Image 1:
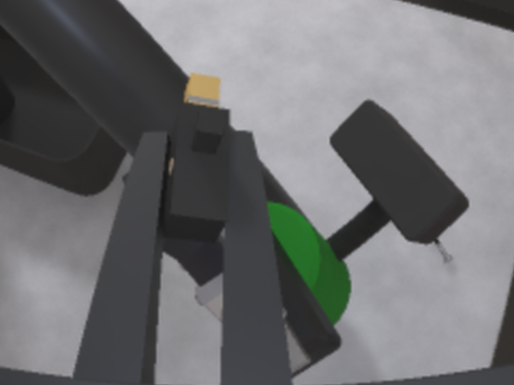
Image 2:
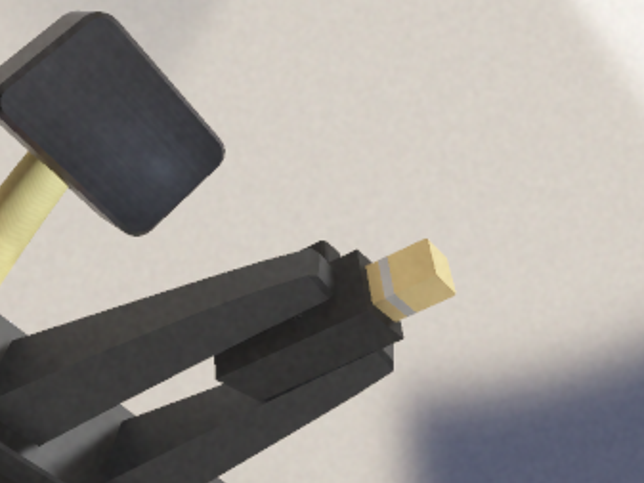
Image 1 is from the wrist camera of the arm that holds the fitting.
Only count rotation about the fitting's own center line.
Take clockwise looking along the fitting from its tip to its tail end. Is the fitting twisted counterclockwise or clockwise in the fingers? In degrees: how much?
16° counterclockwise
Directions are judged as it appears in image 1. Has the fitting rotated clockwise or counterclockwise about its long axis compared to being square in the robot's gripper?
Clockwise
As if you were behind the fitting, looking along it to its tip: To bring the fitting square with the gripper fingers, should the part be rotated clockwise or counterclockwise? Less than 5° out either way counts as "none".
Counterclockwise
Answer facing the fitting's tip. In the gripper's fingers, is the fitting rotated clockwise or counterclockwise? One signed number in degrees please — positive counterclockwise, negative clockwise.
16
